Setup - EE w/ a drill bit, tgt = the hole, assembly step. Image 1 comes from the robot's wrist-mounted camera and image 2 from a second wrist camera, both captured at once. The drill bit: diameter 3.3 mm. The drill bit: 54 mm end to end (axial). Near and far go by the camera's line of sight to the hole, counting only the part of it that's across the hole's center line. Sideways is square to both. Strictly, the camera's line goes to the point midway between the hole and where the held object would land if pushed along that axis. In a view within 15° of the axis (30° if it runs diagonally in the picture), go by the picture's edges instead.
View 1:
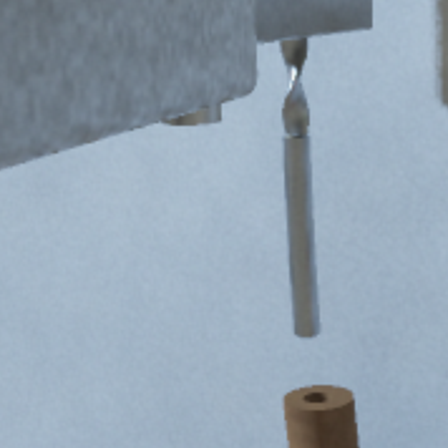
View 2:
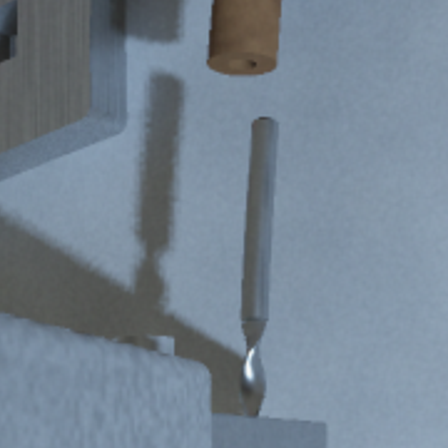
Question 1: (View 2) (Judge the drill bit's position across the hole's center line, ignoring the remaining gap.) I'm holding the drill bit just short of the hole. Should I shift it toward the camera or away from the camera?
I should shift it toward the camera.
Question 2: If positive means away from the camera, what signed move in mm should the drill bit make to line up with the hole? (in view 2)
-0.9 mm
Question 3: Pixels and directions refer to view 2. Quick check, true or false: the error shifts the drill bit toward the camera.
False
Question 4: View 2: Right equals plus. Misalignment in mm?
3.4 mm
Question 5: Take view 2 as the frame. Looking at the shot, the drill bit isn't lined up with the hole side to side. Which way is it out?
Right
